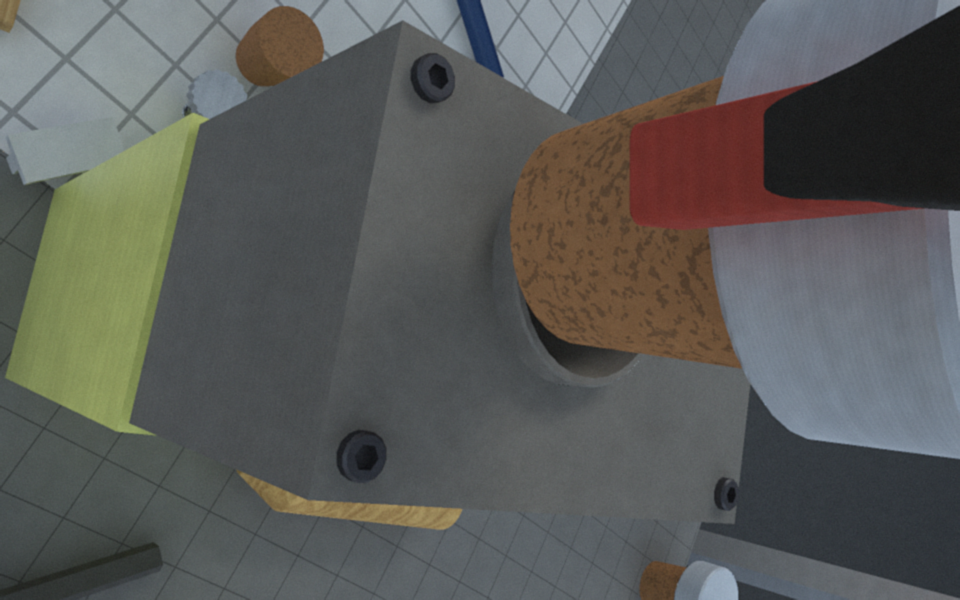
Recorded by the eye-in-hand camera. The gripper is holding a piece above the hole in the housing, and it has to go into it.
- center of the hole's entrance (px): (598, 272)
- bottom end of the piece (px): (585, 237)
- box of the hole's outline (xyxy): [522, 166, 661, 378]
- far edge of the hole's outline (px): (661, 266)
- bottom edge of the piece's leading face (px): (591, 343)
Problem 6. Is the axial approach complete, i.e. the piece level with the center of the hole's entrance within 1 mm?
no
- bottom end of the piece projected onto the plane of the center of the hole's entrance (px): (532, 242)
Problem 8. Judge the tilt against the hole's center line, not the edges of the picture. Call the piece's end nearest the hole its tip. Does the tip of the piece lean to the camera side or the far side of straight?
It leans to the camera side, by 2.0°.
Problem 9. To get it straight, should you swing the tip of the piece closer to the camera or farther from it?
farther
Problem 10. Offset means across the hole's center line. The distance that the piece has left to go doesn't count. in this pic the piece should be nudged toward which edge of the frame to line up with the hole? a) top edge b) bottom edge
b
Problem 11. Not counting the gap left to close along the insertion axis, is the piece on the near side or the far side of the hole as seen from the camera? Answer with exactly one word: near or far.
near
